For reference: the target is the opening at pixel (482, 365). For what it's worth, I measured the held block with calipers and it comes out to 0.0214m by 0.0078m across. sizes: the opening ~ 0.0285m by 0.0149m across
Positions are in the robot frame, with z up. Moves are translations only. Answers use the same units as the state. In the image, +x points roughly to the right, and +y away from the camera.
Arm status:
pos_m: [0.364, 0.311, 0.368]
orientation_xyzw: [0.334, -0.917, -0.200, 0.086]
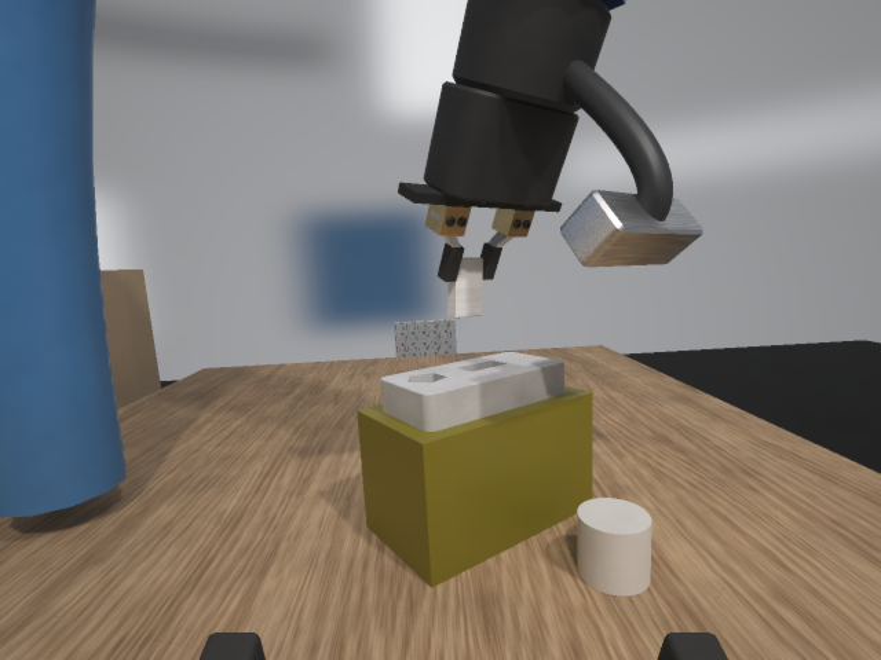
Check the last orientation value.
[0.334, -0.917, -0.200, 0.086]

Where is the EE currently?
[0.364, 0.311, 0.368]

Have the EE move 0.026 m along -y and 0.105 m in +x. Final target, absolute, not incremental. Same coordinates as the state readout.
[0.469, 0.285, 0.368]
